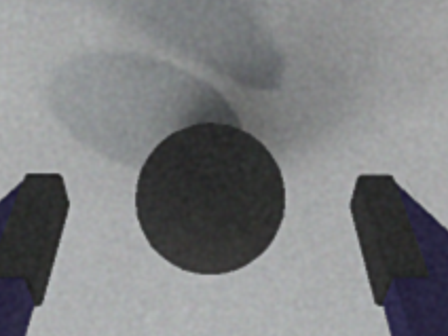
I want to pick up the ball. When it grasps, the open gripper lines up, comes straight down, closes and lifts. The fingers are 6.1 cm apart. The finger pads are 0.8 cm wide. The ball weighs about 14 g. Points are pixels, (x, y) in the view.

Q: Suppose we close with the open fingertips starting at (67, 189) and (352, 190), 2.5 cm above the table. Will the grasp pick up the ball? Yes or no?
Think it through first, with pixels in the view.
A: Way in: clear.
The fingers overlap it by 0.9 cm from their tips.
They meet a corner or a slope.
That's too steep for friction to hold.
Answer: No
